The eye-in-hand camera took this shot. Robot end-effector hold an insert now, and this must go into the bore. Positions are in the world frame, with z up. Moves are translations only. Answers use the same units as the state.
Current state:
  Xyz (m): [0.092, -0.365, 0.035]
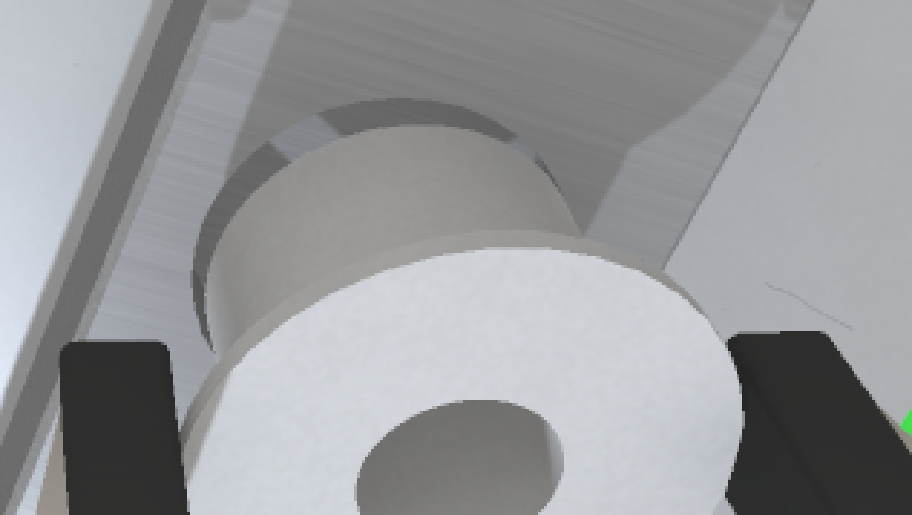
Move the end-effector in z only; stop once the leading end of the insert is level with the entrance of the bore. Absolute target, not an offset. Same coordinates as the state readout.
[0.092, -0.365, 0.032]
